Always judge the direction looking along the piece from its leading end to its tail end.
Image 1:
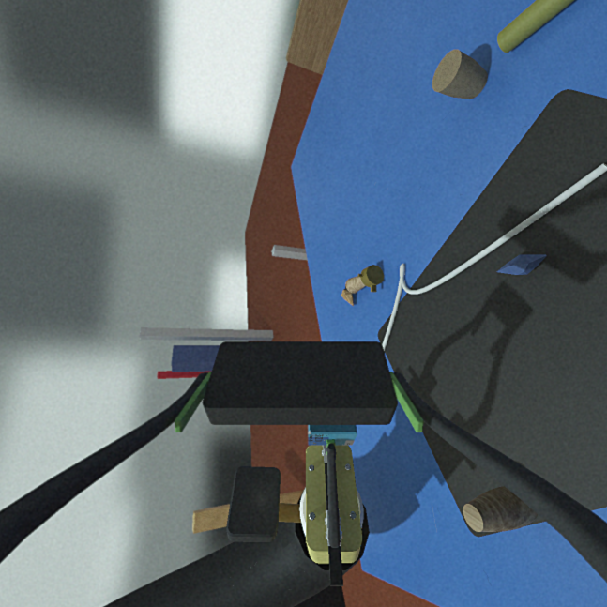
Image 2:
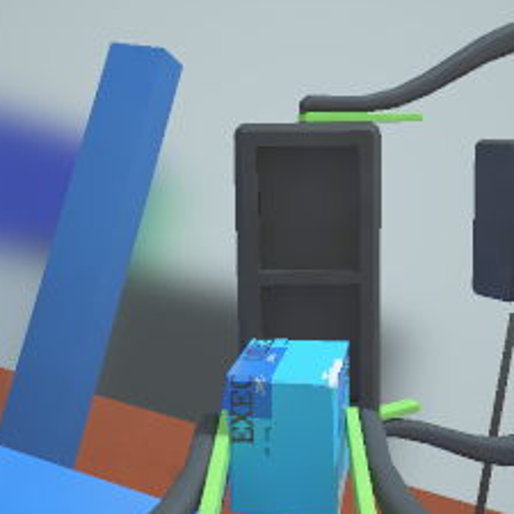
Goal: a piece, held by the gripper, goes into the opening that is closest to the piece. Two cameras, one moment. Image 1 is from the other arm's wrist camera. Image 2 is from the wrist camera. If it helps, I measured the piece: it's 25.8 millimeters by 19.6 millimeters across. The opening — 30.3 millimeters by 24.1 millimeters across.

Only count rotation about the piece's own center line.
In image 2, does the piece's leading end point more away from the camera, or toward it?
Away
